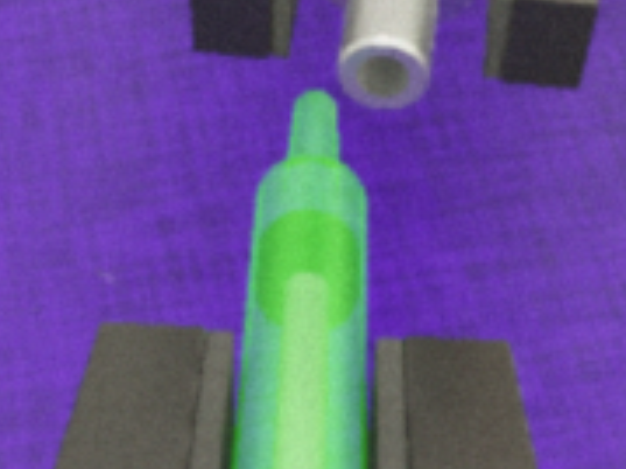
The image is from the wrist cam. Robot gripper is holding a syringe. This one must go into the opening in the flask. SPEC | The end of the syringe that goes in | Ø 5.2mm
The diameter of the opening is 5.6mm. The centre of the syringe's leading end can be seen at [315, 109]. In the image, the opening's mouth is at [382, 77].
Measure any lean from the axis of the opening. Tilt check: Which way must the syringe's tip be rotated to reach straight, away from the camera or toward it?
The tip must be rotated 16° toward the camera.

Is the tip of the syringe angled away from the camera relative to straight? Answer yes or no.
yes

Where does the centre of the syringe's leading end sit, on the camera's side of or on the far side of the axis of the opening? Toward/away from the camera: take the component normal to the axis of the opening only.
far side

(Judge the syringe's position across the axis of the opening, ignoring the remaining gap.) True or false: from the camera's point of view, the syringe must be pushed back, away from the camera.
False

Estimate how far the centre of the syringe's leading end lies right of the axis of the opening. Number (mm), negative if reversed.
-6

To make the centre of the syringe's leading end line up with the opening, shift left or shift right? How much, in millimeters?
right, 6 mm

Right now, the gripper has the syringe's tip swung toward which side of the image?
Left

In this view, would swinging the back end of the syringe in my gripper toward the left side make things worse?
No

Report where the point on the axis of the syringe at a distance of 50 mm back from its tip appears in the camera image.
[300, 431]

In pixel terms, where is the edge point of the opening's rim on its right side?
[409, 81]

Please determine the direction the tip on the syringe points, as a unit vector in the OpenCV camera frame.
[0.02, -0.68, 0.74]

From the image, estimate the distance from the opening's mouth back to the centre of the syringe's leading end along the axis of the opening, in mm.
4 mm

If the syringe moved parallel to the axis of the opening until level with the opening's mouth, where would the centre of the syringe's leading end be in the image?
[320, 79]

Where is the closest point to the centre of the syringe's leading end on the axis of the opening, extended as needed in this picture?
[379, 106]
